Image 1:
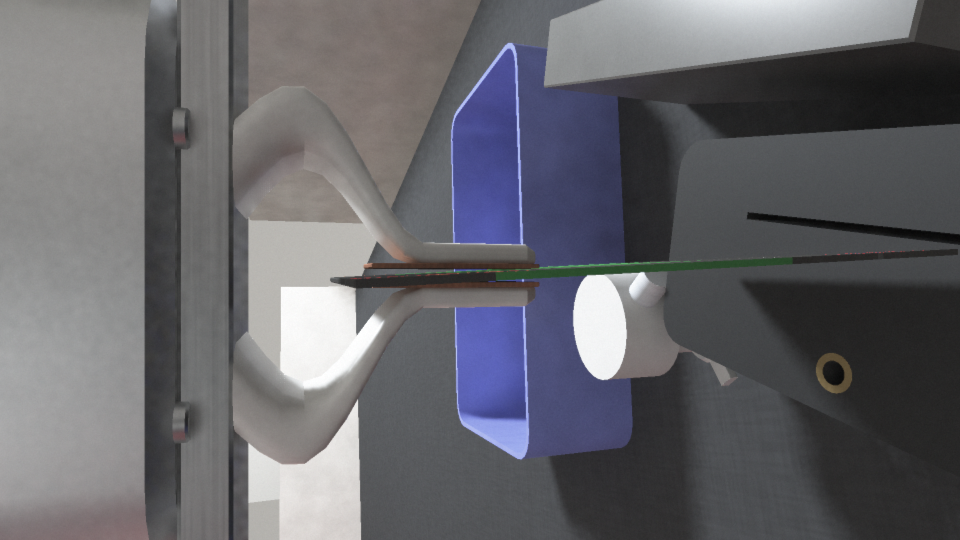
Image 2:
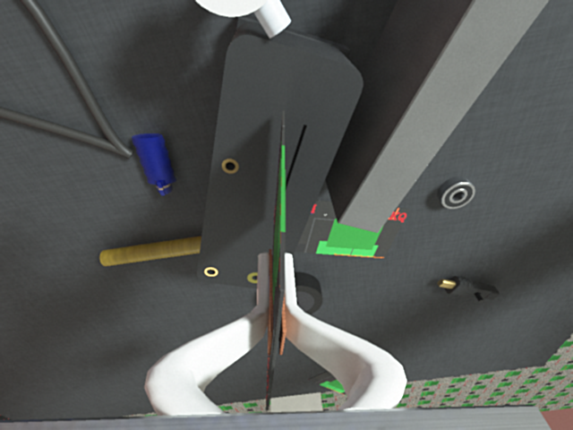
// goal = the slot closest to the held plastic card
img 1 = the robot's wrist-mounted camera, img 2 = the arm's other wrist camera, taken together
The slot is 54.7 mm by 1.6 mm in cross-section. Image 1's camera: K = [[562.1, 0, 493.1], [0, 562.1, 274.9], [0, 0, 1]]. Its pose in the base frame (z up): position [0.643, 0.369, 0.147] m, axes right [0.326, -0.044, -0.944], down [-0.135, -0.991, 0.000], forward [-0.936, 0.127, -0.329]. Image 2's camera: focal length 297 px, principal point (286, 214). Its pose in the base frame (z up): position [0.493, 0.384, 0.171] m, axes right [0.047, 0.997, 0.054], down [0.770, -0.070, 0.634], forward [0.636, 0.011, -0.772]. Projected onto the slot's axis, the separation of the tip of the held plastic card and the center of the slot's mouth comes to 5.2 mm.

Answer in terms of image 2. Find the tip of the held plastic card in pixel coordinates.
(278, 170)
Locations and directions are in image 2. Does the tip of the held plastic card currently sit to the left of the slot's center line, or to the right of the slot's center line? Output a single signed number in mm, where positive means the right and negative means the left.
-4.0
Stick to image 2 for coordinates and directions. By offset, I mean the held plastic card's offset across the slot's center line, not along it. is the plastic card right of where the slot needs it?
no
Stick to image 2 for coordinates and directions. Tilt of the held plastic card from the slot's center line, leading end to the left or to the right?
Right
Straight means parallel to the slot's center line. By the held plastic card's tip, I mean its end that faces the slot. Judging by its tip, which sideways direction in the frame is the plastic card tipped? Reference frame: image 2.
Right
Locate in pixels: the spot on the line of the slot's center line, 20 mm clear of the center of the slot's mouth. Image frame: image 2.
(290, 203)
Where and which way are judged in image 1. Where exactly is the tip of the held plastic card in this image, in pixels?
(803, 257)
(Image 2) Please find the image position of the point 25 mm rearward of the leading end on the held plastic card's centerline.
(277, 203)
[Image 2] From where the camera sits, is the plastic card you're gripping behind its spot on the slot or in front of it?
In front
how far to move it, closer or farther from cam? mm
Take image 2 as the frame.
farther, 7.9 mm
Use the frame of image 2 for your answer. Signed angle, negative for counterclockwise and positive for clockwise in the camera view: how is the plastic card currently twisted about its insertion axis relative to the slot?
-10°
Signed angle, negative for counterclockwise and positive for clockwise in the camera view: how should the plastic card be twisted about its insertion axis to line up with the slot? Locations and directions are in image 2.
10°
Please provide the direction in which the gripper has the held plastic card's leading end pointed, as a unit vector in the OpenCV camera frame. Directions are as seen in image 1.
[0.95, -0.05, 0.32]
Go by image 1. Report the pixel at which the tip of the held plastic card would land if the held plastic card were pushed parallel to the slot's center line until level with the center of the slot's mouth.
(823, 257)
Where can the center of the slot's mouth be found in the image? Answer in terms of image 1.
(858, 228)
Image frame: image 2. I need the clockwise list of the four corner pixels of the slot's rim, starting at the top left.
(303, 126), (306, 126), (276, 219), (273, 219)
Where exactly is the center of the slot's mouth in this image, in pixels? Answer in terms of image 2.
(288, 178)
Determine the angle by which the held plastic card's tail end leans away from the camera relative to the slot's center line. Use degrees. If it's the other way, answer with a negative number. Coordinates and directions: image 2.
-1
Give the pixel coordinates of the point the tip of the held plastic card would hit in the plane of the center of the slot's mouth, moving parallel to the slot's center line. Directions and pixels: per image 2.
(278, 164)
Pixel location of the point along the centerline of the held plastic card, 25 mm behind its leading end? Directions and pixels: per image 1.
(694, 263)
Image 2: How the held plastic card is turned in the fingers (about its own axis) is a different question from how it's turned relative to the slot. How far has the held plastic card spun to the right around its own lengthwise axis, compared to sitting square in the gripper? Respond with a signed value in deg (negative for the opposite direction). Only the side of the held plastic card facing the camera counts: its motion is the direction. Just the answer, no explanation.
0
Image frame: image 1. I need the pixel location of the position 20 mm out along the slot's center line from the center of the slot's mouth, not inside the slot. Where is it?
(772, 224)
